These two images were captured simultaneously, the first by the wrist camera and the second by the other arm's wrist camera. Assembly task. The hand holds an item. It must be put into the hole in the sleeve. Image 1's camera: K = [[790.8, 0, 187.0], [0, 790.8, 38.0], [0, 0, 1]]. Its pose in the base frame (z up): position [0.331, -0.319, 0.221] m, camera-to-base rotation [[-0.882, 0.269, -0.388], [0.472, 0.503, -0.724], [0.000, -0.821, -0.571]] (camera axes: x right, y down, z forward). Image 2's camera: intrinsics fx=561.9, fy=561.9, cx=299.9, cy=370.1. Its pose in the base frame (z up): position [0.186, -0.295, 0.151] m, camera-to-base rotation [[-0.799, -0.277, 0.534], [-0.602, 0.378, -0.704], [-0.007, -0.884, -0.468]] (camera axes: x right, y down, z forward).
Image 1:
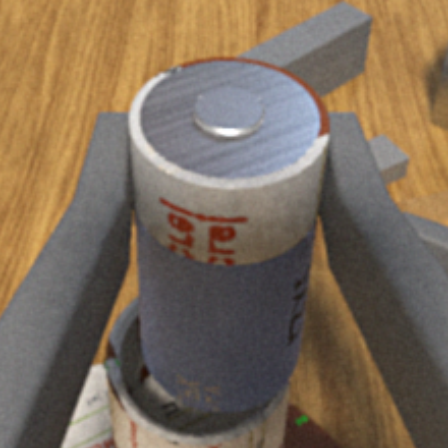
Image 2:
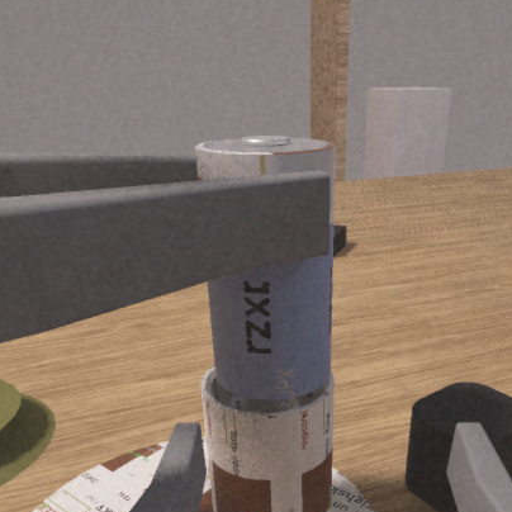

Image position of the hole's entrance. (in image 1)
(198, 352)
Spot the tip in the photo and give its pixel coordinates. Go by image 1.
(220, 338)
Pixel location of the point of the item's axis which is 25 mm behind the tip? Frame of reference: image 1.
(223, 258)
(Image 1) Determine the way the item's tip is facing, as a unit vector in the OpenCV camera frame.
[0.00, 0.82, 0.57]
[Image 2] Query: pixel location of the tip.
(273, 371)
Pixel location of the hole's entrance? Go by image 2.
(267, 379)
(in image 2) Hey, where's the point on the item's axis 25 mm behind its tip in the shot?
(270, 288)
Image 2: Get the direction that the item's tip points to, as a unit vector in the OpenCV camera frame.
[0.01, 0.88, 0.47]
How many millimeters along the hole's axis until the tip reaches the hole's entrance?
4.9 mm
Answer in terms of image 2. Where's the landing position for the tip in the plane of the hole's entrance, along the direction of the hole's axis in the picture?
(273, 386)
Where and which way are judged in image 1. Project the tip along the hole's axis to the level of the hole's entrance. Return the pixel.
(219, 352)
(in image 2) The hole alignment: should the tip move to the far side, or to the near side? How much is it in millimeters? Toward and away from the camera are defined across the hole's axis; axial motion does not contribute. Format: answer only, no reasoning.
4.2 mm to the far side
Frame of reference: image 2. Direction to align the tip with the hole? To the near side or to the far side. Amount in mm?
4.2 mm to the far side
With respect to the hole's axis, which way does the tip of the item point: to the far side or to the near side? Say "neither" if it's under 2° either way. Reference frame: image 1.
neither
